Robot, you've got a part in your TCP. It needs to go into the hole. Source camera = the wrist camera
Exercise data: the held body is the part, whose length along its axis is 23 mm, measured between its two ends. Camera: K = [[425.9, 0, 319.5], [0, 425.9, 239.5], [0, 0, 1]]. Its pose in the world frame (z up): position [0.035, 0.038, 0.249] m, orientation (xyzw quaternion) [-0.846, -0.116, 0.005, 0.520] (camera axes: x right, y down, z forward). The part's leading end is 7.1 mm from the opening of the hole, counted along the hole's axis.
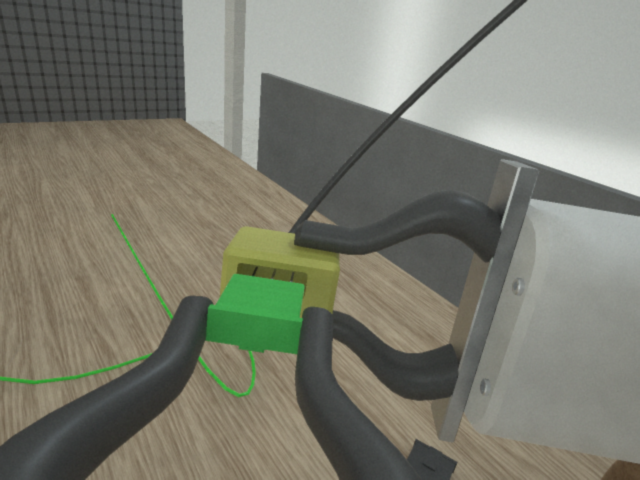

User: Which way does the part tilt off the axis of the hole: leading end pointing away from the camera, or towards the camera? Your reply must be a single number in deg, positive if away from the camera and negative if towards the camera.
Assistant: 0
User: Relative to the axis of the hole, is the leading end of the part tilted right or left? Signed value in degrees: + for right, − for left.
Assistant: 0
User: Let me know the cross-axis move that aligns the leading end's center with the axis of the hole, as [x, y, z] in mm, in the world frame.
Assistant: [0.1, 0.0, 0.2]
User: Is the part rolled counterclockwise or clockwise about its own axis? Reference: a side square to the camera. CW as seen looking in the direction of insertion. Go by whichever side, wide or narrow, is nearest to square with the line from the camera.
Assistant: Counterclockwise
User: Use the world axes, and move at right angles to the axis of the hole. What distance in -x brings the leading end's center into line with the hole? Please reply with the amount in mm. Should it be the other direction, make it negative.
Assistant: -0.1
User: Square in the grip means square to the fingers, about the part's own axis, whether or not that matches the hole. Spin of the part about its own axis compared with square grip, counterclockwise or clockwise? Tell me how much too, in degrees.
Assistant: Clockwise, 4°
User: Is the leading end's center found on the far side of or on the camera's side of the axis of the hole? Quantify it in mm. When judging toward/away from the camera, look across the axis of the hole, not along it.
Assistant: Far side, 0.2 mm
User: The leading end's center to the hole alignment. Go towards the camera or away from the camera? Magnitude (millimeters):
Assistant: Towards, 0.2 mm
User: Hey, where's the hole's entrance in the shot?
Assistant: (271, 281)
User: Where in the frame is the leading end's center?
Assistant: (267, 291)
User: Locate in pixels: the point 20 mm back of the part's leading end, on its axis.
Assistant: (255, 326)
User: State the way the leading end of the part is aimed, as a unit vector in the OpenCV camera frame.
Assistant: [0.03, -0.31, 0.95]
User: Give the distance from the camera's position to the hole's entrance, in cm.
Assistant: 13.2 cm
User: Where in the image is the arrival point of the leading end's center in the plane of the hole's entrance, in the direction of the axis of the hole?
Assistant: (270, 281)
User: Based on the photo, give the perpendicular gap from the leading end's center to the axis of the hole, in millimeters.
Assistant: 0.2 mm
